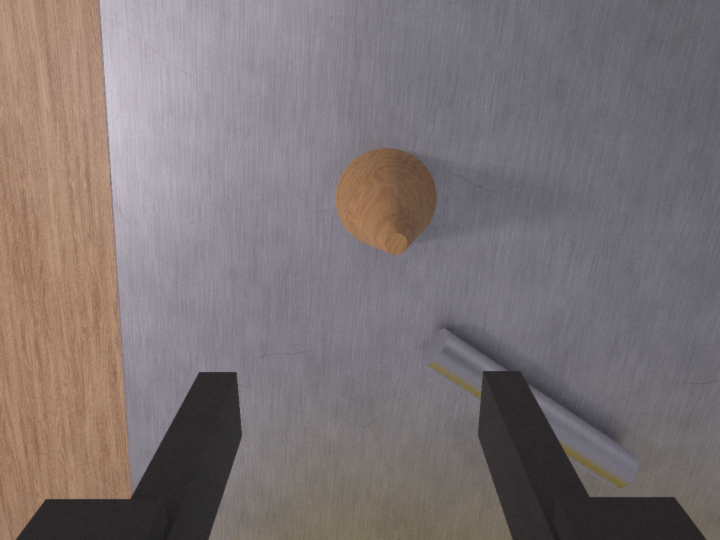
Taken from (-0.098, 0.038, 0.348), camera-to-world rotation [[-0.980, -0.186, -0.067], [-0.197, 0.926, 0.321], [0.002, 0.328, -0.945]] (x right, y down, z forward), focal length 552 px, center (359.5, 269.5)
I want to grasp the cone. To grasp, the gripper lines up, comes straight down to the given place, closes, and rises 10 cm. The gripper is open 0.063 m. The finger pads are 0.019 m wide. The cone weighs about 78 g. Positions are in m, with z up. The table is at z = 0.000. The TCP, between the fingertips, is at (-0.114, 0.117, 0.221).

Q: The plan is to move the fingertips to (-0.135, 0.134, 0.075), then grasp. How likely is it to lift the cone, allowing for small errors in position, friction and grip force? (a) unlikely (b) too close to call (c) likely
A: a
